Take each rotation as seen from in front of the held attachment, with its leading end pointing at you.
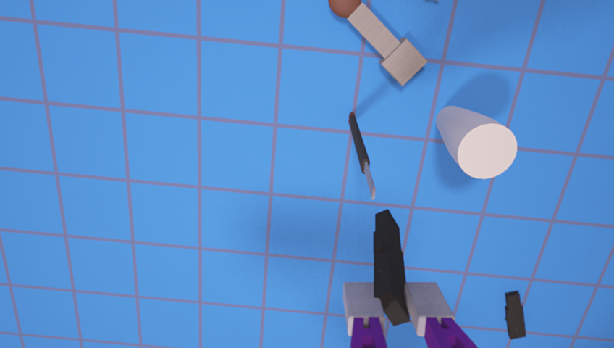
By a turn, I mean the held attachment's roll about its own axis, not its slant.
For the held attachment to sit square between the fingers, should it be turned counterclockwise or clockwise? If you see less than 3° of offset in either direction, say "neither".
counterclockwise
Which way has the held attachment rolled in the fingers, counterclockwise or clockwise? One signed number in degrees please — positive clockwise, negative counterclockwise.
32
